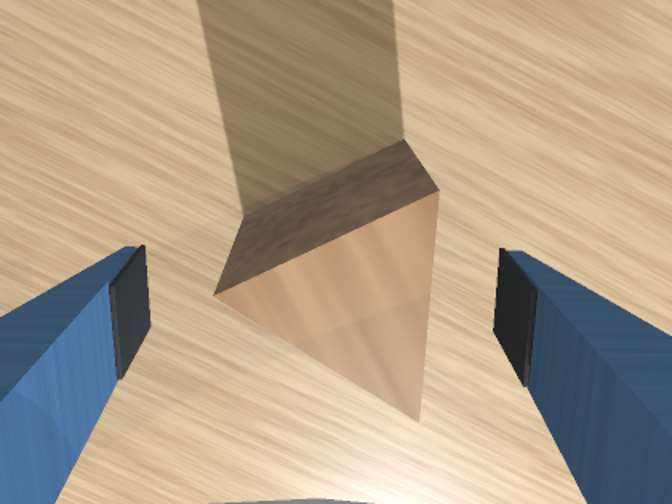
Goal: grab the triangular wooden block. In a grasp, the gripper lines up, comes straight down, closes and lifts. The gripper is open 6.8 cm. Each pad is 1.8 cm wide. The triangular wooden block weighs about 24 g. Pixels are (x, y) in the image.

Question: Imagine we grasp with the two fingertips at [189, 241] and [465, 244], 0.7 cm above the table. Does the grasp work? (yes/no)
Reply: yes
